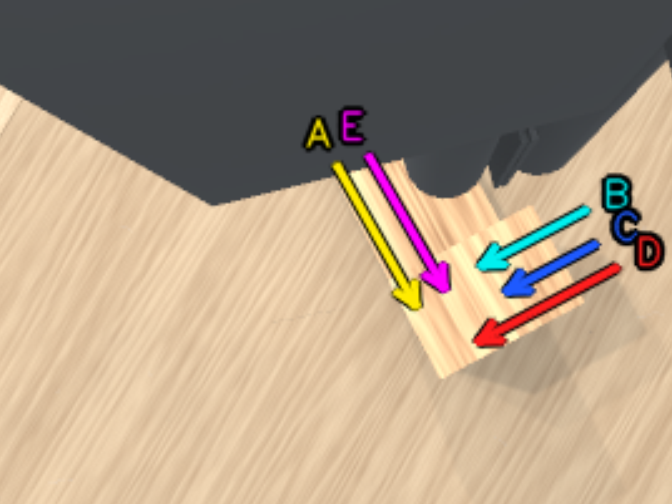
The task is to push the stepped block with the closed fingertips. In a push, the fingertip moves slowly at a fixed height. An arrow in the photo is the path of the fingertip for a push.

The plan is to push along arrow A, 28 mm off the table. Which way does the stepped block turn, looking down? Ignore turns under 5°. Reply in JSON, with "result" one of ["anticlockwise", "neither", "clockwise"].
{"result": "anticlockwise"}
